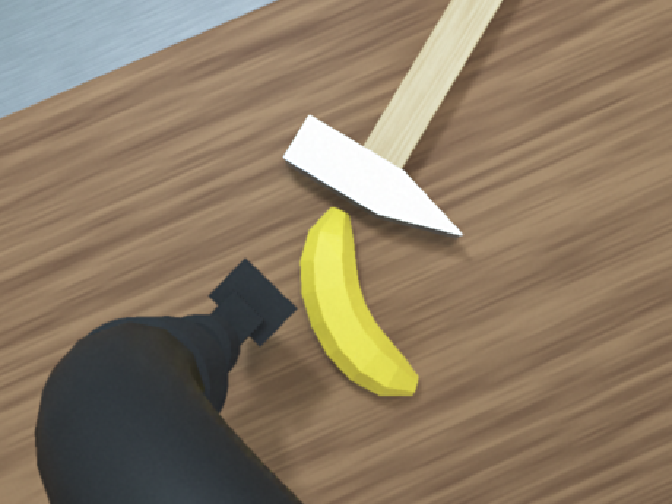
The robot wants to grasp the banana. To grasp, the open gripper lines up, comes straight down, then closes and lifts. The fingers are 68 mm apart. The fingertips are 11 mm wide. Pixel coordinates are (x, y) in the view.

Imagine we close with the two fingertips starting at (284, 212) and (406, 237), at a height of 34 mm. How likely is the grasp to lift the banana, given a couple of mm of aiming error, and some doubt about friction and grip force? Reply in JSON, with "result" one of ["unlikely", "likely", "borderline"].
{"result": "unlikely"}
